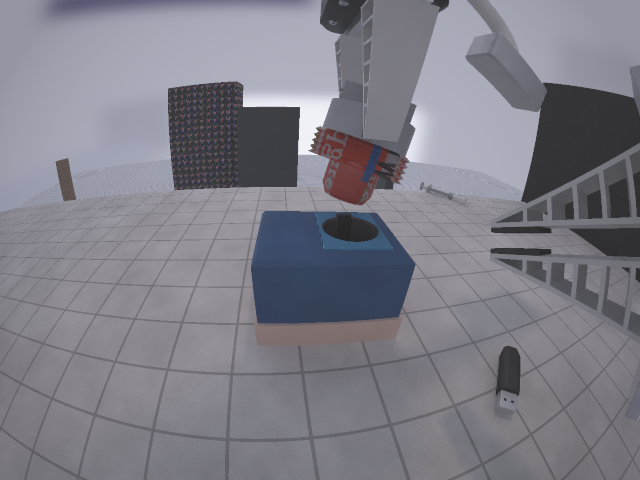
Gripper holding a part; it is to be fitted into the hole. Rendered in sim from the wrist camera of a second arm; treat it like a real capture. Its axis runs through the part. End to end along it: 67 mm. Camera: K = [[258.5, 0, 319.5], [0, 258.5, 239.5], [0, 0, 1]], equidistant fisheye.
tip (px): (343, 196)
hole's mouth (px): (350, 227)
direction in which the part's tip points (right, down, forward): [-0.31, 0.87, 0.37]
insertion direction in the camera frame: [-0.06, 0.88, 0.47]
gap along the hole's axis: 15 mm
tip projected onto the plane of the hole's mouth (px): (341, 218)
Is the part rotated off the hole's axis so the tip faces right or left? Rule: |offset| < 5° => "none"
left
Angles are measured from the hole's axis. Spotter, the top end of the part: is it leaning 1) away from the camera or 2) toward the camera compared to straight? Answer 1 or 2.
1
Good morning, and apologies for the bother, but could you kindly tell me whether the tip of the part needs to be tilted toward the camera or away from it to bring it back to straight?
Away
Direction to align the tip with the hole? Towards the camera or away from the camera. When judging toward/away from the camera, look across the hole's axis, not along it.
towards
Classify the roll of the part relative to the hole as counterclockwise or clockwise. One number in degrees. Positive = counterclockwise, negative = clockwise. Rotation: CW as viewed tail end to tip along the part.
-17
